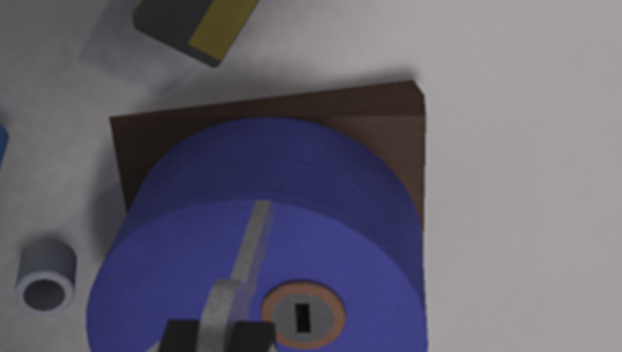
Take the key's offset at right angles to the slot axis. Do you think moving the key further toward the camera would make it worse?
Yes
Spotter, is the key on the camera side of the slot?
Yes
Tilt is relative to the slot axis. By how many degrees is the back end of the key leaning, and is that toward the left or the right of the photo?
2°, toward the left.
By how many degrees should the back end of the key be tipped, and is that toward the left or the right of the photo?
2°, toward the right.
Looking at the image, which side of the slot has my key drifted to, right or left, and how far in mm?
Left, 11.5 mm
